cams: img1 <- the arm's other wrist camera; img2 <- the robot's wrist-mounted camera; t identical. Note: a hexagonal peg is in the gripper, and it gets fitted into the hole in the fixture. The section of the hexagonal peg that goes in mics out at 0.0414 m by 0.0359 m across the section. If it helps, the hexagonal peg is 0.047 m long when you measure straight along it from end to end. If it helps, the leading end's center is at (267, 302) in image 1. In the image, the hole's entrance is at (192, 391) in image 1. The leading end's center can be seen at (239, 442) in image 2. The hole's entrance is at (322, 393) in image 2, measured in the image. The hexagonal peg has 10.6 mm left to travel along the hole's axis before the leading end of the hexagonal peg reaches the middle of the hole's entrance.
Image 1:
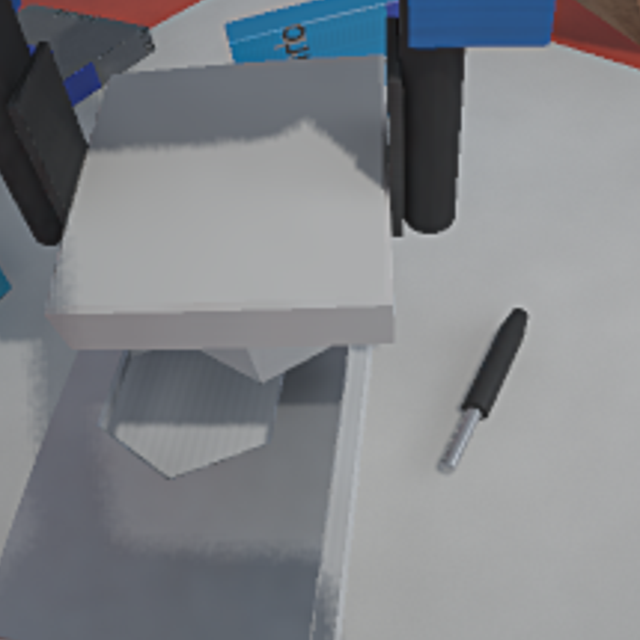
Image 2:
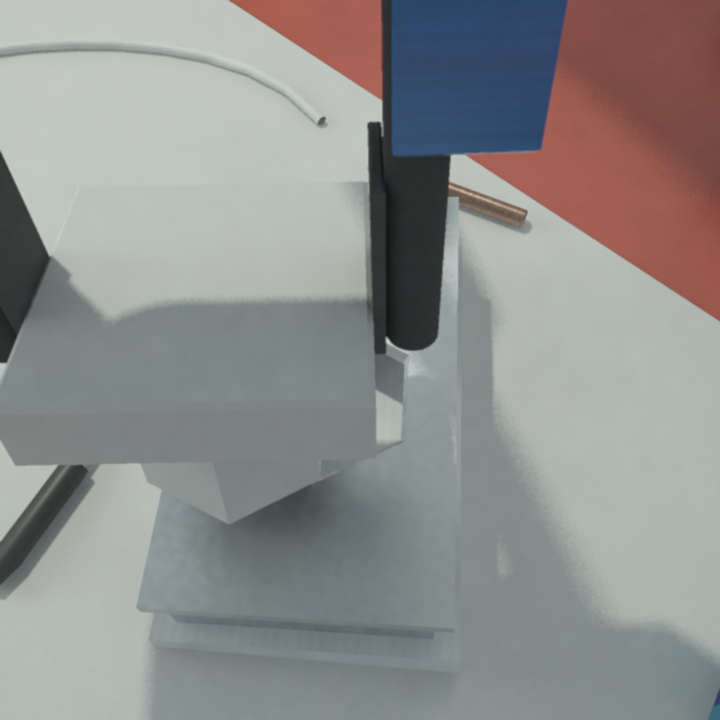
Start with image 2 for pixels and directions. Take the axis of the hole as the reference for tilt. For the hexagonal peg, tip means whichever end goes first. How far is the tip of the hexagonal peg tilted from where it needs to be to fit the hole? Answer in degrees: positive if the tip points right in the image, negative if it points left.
-5°
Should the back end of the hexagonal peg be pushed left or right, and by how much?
Left, 5°
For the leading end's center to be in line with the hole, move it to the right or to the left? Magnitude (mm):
Right, 21.2 mm
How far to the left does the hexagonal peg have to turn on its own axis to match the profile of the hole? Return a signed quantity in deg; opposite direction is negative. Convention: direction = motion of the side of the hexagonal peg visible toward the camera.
5
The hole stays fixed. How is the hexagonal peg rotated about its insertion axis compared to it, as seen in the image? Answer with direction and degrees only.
counterclockwise 5 degrees
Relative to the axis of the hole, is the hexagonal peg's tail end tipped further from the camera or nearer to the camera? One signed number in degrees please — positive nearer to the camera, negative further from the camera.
-11
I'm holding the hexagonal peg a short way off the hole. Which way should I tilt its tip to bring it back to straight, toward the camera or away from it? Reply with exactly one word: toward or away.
away
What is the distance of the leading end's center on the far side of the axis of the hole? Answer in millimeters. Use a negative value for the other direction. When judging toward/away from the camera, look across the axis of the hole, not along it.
-12.4
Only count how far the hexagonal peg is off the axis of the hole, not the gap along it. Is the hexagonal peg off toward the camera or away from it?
toward
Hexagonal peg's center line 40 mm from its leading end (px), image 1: (232, 192)
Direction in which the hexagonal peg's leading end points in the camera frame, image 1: [0.05, 0.57, 0.82]
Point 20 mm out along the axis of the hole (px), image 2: (315, 348)
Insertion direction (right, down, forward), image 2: [0.04, 0.52, 0.85]
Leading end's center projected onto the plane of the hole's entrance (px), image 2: (247, 462)
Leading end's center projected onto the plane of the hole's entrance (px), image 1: (273, 332)
